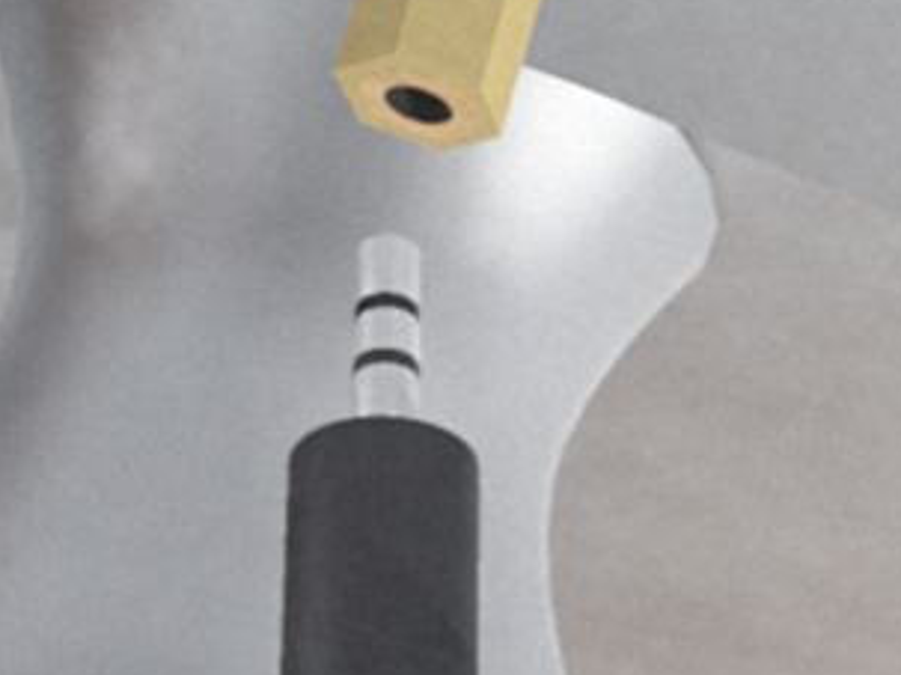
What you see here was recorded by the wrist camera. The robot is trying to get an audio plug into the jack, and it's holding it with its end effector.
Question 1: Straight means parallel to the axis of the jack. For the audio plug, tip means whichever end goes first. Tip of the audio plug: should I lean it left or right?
Right.

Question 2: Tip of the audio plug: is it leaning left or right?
Left.

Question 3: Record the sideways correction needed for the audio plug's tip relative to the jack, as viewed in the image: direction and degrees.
Right, 12.2°

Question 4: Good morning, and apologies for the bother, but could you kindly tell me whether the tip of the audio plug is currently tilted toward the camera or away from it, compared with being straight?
Away

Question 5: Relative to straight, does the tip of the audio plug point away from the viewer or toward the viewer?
away

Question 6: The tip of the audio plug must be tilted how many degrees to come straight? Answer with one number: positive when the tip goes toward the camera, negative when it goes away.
+13.6°

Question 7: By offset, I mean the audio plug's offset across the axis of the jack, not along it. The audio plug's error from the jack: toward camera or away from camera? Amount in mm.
Toward camera, 2.7 mm.
